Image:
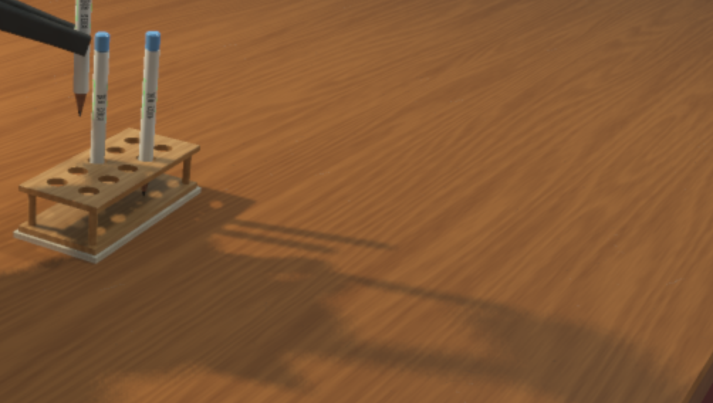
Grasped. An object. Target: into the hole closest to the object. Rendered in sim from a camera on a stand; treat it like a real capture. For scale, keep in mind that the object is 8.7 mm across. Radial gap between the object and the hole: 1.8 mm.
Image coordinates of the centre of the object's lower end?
(79, 116)
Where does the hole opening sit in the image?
(77, 170)
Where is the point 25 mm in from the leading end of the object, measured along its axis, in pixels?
(81, 74)
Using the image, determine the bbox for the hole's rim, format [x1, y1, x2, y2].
[67, 167, 88, 174]
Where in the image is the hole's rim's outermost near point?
(77, 174)
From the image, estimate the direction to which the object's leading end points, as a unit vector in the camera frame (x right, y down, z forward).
[-0.05, 0.91, 0.41]
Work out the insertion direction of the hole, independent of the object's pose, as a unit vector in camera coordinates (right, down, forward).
[-0.05, 0.91, 0.41]
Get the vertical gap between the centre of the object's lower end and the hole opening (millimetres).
36
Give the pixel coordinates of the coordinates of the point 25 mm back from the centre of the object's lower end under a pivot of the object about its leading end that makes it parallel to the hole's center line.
(81, 74)
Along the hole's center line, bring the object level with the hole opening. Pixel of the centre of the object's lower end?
(77, 174)
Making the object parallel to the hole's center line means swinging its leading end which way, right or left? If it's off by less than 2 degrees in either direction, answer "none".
none
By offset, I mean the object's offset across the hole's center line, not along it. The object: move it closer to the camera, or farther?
Farther
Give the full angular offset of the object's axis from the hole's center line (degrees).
0
